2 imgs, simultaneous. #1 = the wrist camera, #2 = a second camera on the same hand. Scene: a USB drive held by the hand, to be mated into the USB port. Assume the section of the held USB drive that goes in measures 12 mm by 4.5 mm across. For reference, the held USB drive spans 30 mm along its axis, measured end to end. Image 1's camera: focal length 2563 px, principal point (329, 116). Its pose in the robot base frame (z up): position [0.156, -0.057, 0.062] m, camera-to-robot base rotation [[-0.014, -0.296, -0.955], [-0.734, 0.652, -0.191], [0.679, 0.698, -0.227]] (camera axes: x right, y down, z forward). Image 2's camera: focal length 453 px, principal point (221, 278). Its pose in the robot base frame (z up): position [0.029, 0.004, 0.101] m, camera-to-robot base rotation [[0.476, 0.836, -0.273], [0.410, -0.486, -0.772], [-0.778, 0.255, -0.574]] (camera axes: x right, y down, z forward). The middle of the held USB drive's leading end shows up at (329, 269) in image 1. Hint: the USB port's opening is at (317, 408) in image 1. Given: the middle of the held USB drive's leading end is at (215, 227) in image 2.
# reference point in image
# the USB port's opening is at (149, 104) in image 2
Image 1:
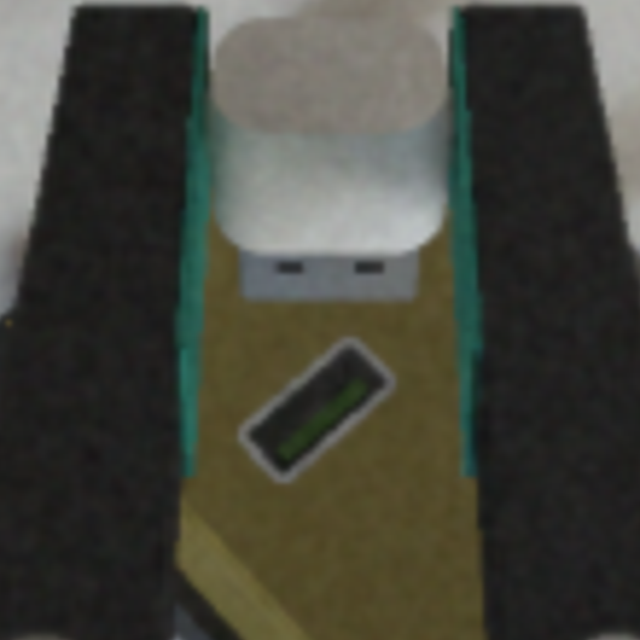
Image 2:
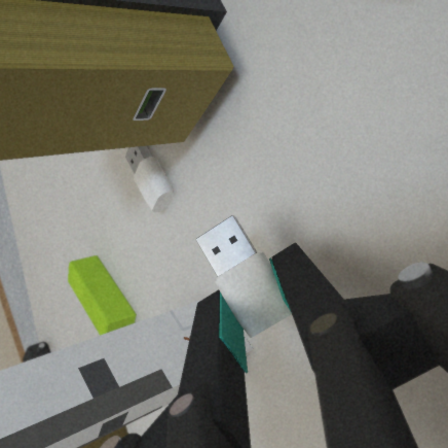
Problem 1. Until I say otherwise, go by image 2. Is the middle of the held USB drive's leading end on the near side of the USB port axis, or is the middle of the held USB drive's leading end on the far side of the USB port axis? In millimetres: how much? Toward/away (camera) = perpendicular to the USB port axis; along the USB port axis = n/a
near side, 3 mm

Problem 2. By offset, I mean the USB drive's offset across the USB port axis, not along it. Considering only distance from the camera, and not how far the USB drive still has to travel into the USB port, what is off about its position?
It is too close to the camera

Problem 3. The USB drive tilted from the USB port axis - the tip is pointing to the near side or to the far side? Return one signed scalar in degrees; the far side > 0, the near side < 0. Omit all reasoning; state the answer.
-2

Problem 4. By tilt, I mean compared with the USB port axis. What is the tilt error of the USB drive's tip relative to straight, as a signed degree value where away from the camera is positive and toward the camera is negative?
-2°

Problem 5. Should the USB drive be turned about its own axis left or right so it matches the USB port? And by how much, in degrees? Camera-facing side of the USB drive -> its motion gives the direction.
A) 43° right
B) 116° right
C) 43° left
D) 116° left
C

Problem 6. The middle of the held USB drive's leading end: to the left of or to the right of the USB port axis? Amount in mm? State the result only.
right, 2 mm

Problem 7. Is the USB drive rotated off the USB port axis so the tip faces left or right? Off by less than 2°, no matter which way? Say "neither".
left
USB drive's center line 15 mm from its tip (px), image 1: (329, 179)
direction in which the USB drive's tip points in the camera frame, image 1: [0.00, 0.44, 0.90]
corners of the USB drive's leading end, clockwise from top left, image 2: (194, 239), (232, 214), (236, 216), (199, 240)
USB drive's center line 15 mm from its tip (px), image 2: (244, 275)
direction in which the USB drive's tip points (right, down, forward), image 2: [-0.50, -0.86, 0.12]
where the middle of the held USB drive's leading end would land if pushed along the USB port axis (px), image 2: (154, 96)
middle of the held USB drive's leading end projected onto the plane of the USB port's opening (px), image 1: (285, 434)
